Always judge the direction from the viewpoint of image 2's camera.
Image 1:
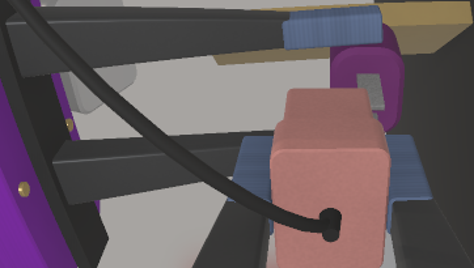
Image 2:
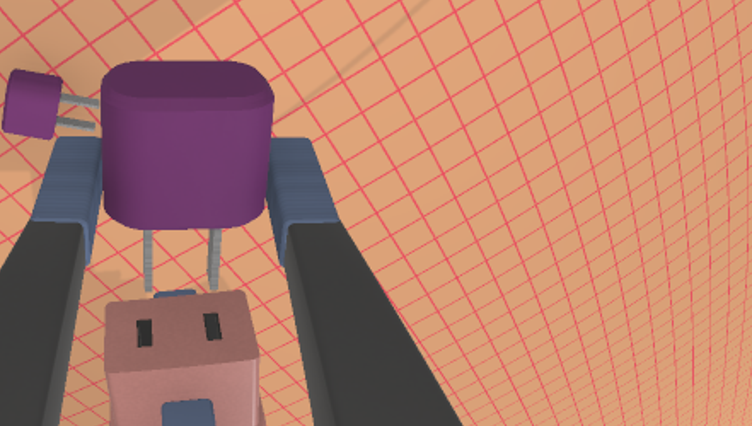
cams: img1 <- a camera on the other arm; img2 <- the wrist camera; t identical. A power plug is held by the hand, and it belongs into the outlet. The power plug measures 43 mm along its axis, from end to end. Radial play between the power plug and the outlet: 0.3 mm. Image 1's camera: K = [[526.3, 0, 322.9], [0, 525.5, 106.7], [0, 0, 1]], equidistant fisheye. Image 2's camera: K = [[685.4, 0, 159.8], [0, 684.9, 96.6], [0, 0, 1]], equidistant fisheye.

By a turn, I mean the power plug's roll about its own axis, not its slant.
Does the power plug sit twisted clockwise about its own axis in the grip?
no
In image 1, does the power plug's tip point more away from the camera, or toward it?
toward
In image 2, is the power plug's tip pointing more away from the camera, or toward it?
away
